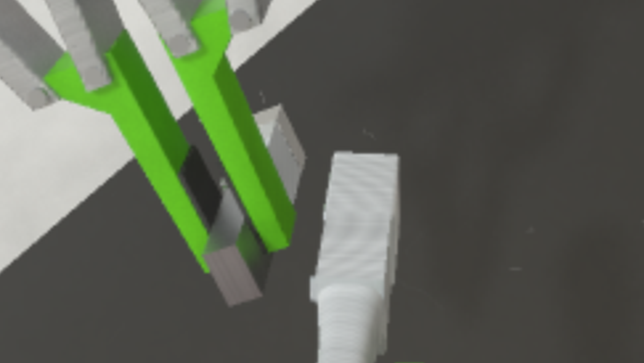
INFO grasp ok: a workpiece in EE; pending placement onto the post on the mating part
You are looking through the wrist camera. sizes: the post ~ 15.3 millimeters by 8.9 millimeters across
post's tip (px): [232, 276]
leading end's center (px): [367, 189]
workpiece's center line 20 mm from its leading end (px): [359, 251]
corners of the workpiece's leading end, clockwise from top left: [333, 151], [400, 154], [399, 225], [336, 222]
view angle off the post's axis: 34°
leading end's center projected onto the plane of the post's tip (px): [368, 183]
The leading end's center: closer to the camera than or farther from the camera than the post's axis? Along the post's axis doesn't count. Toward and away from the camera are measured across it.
closer
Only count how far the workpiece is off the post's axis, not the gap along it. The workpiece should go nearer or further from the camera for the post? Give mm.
Further, 32 mm.
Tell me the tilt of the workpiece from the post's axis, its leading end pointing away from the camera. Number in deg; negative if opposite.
-13
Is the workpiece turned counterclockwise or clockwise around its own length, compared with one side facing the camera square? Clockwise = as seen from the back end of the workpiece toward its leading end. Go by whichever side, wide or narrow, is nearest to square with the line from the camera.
counterclockwise
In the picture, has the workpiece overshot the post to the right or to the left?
It has overshot to the right.
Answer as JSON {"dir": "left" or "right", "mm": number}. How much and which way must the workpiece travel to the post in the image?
{"dir": "left", "mm": 26}
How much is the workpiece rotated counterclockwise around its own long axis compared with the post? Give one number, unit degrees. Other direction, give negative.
-22
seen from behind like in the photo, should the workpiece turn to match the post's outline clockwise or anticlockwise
anticlockwise
